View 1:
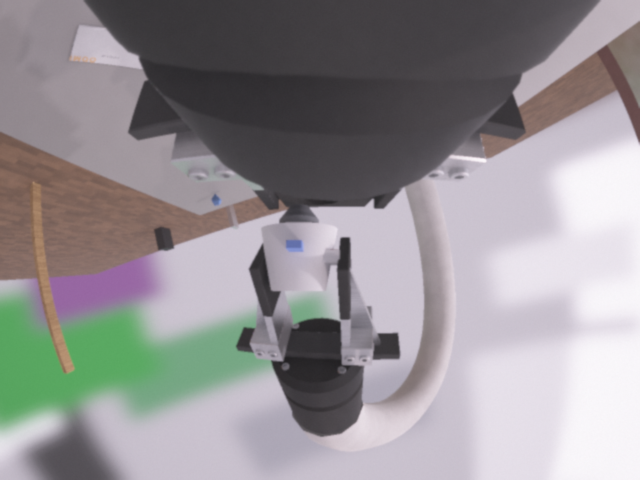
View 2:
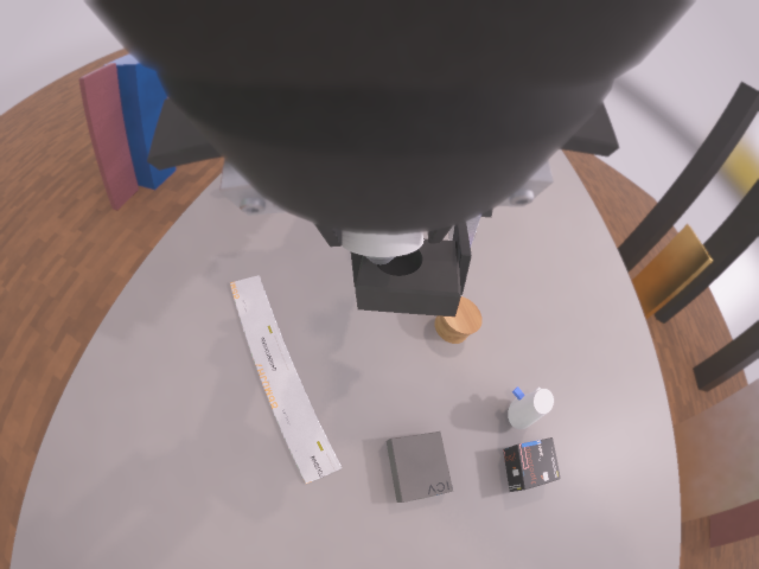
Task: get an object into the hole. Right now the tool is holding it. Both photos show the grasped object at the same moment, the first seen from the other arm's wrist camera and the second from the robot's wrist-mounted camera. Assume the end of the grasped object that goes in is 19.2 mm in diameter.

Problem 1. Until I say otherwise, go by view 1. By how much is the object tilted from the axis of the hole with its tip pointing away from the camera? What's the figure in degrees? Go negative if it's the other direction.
8
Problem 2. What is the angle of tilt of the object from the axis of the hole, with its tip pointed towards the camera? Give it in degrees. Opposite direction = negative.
-8
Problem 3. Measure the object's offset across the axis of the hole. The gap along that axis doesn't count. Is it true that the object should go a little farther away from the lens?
No
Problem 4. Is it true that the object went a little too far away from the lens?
Yes
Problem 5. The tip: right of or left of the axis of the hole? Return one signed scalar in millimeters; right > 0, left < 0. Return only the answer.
-7.6
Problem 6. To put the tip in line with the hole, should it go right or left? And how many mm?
right, 7.6 mm
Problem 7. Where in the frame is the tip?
x=299, y=207
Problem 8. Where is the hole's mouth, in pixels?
x=315, y=201
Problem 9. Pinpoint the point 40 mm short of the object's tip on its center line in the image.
x=298, y=290
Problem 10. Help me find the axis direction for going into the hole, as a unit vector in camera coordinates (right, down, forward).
[-0.01, -1.00, 0.04]
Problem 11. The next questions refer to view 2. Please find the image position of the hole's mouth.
x=398, y=258
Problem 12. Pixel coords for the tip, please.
x=380, y=258
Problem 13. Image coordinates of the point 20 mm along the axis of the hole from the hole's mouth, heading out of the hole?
x=399, y=223
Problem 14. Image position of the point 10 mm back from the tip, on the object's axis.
x=380, y=239
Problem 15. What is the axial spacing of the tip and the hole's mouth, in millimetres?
2.3 mm
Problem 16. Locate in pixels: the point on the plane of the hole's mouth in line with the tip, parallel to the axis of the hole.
x=380, y=261
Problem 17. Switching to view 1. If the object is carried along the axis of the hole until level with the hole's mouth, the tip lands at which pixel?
x=299, y=202
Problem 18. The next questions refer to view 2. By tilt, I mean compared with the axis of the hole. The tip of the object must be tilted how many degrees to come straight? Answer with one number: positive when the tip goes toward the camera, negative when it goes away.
-8°
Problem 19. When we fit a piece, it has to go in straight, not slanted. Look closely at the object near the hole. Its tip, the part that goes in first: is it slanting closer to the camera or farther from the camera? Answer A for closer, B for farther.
A
